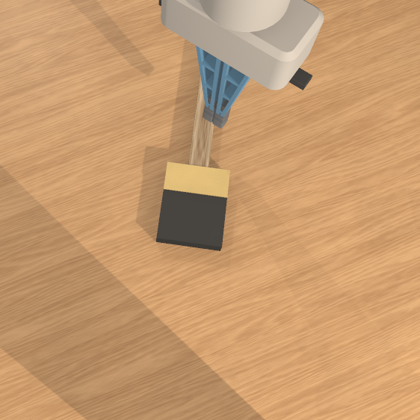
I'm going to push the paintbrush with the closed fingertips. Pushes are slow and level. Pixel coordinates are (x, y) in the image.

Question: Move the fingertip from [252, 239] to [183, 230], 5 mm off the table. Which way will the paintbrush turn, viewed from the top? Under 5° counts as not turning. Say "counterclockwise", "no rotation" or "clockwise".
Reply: clockwise

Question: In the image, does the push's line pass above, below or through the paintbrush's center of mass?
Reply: Below it

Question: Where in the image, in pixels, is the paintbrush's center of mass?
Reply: [198, 166]
